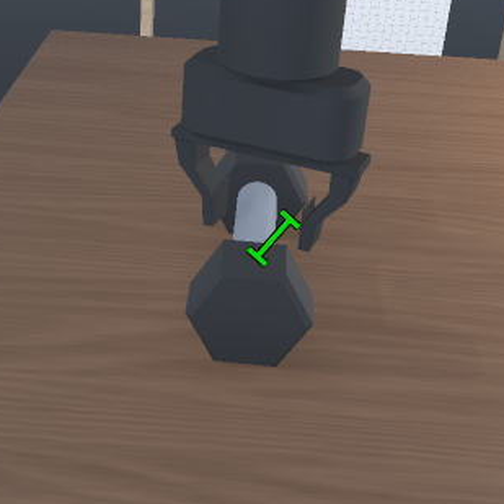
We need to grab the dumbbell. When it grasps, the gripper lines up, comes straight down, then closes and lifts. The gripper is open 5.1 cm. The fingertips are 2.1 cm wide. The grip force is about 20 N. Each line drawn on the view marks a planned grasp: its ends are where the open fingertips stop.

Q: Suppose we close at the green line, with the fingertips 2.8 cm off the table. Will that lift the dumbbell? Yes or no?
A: No
